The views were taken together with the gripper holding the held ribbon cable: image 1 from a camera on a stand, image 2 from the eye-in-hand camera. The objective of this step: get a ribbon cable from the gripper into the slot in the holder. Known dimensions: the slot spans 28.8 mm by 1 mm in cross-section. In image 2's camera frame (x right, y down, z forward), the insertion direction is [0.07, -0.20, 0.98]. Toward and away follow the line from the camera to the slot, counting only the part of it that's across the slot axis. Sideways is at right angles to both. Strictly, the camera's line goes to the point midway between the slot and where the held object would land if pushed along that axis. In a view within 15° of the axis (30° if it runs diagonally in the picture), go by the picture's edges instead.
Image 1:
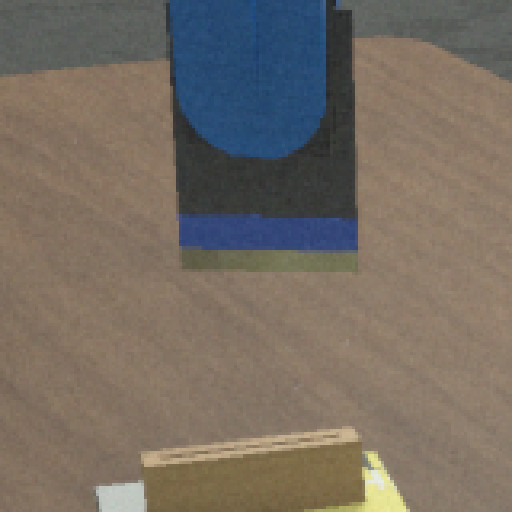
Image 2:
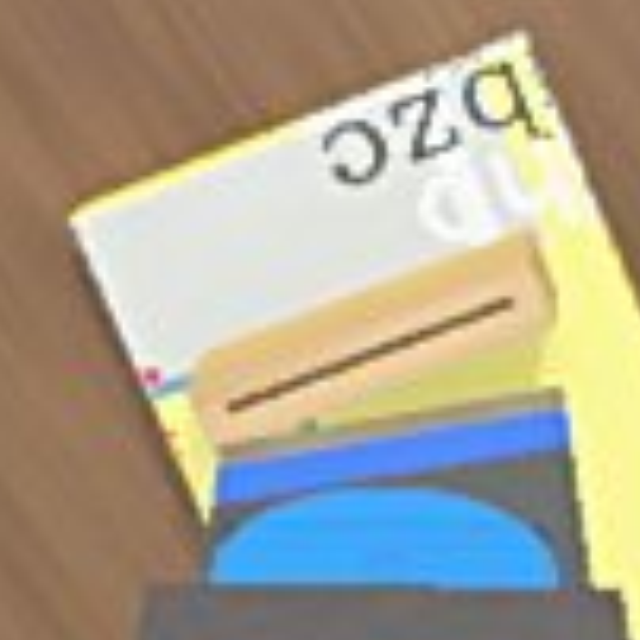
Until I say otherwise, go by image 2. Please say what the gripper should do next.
Swing the ribbon cable's back end 7 degrees to the left and 6 degrees toward the viewer, pivoting on its leading end. Twist it 12 degrees anticlockwise, as seen from its back end. Move the ribbon cable 3.4 mm to the left and 5.7 mm away from the viewer. Then push it straight in.
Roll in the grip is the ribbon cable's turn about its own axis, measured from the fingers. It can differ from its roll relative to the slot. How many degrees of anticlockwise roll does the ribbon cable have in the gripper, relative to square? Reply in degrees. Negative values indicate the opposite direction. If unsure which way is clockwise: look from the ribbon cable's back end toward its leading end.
+11
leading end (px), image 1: (271, 271)
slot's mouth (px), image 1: (251, 446)
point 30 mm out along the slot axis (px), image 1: (234, 278)
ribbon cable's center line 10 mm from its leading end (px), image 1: (268, 216)
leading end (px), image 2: (391, 417)
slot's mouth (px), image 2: (367, 358)
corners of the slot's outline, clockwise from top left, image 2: (226, 406), (507, 298), (511, 309), (230, 416)
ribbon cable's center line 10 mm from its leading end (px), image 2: (391, 476)
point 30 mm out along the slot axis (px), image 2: (332, 470)
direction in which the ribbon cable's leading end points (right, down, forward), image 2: [-0.01, -0.33, 0.94]
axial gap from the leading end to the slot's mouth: 29.9 mm
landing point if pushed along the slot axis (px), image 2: (419, 311)
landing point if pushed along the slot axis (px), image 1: (286, 437)
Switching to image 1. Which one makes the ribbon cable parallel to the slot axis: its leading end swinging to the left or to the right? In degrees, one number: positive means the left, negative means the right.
-2
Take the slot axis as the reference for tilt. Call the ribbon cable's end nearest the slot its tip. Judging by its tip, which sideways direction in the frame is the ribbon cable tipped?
Left
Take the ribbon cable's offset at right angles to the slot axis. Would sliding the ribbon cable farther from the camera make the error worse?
Yes
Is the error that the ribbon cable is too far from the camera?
Yes
